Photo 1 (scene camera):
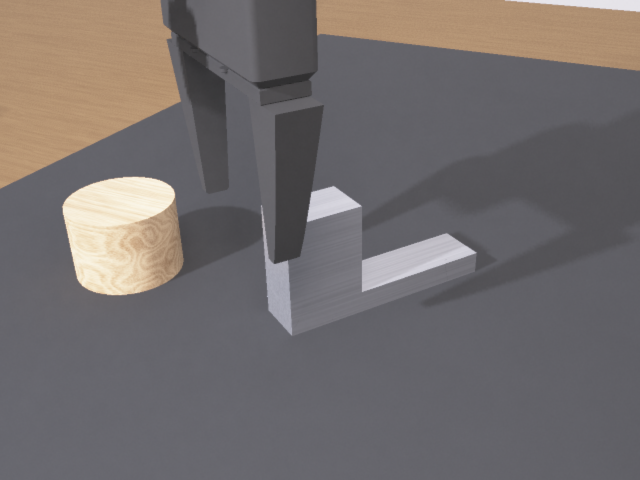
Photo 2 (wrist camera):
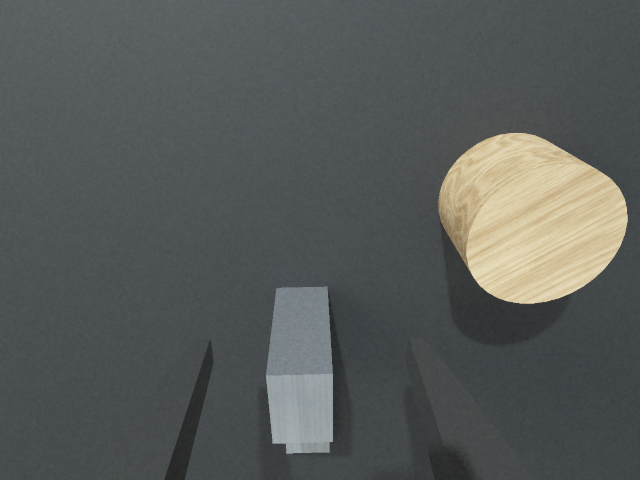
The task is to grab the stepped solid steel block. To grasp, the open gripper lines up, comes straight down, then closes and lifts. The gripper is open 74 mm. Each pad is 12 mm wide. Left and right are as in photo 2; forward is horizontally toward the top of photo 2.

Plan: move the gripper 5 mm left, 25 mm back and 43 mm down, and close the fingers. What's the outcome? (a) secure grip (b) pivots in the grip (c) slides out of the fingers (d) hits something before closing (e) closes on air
a
